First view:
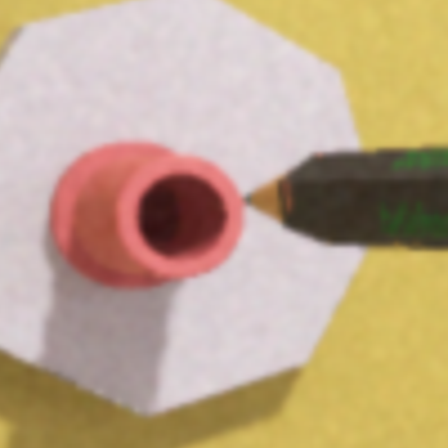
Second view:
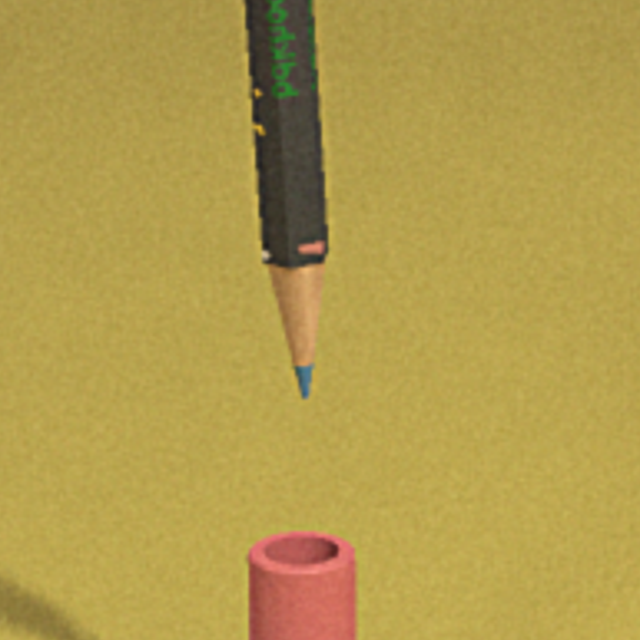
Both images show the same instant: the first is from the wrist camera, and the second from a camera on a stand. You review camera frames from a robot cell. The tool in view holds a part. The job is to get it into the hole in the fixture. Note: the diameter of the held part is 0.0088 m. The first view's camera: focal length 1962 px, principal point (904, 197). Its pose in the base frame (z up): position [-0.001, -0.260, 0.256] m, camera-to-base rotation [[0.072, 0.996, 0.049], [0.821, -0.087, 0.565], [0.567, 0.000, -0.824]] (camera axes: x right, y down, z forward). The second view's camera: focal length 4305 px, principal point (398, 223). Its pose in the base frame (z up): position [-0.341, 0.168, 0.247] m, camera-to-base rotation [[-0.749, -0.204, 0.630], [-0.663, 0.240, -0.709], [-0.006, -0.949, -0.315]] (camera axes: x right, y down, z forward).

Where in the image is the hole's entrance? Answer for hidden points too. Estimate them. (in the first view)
(182, 216)

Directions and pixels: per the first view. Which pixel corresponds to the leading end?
(246, 199)

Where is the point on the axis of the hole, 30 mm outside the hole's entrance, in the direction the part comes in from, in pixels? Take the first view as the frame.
(263, 219)

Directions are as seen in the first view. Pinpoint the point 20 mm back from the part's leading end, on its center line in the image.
(323, 199)

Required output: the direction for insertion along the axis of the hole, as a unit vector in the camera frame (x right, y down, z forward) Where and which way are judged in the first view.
[-0.57, 0.00, 0.82]

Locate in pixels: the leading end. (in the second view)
(305, 397)

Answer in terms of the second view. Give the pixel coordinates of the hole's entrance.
(301, 550)

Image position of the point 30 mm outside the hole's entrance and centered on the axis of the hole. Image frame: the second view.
(298, 330)

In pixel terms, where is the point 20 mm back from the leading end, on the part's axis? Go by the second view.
(295, 250)

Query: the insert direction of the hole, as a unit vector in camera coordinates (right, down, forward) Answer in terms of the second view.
[0.01, 0.95, 0.32]

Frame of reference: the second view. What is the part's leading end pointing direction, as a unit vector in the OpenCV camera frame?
[0.05, 0.93, 0.36]

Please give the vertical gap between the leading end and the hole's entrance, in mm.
21.8

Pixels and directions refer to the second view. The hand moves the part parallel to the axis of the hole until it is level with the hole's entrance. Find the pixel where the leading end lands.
(307, 556)

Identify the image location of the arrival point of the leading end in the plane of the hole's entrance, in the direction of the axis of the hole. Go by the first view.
(188, 199)

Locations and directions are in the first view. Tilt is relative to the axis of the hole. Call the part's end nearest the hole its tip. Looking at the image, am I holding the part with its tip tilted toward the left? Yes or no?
Yes

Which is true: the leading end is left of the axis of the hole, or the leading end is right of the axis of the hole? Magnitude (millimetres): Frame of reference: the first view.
0.7 mm right

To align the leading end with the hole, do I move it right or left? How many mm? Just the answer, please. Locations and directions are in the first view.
0.7 mm left

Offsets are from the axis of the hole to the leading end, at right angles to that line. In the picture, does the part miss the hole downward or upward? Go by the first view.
It misses upward in the picture.

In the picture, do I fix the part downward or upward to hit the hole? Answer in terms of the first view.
Fix it downward in the picture.

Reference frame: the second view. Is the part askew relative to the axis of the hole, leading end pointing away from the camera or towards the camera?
Away
